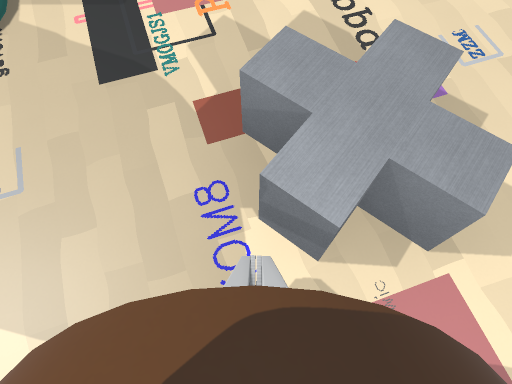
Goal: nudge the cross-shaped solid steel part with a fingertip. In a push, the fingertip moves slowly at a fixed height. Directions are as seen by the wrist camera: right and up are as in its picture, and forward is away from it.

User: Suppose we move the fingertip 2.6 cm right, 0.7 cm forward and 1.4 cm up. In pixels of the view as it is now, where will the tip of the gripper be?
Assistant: (343, 214)

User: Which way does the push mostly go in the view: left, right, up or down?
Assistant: right

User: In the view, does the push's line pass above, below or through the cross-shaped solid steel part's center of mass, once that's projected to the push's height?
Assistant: Below it

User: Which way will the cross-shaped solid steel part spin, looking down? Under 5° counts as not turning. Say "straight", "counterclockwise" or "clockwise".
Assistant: counterclockwise

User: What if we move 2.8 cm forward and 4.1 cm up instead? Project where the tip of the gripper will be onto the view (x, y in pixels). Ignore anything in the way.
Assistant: (256, 135)
